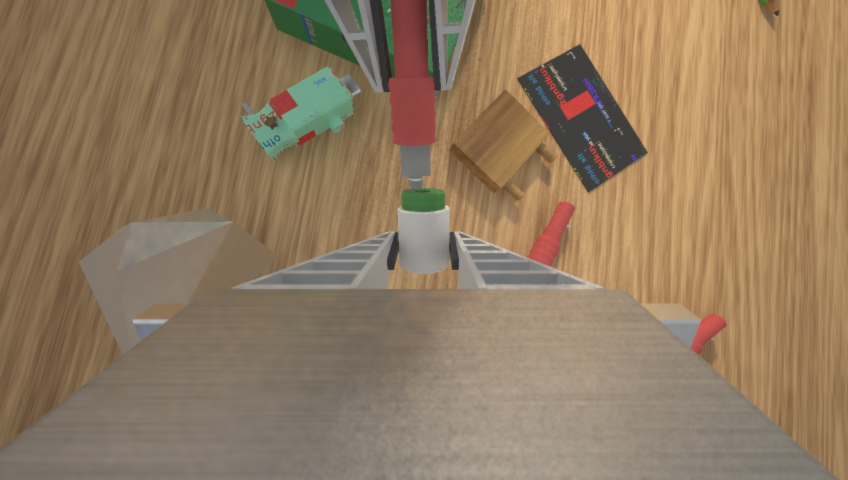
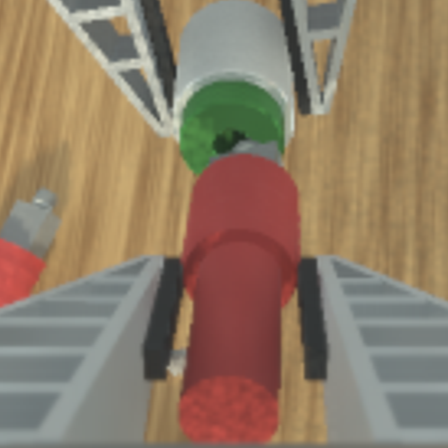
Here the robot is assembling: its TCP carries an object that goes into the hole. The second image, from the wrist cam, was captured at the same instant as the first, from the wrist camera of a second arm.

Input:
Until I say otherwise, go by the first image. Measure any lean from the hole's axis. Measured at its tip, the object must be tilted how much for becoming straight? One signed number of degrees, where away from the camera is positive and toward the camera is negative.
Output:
-10°

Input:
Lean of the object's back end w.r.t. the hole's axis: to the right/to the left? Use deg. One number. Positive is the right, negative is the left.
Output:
-1

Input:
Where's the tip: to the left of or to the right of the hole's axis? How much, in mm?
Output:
Left, 2.5 mm
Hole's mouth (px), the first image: (423, 190)
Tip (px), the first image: (416, 187)
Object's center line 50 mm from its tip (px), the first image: (409, 11)
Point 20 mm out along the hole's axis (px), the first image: (422, 130)
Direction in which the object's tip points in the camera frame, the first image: [0.02, 0.88, 0.47]
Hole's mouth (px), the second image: (232, 146)
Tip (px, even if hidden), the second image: (249, 152)
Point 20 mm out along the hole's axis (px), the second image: (228, 235)
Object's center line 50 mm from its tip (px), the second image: (233, 360)
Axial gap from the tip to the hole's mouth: 1.2 mm
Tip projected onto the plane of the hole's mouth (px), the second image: (249, 147)
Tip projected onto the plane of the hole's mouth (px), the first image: (416, 190)
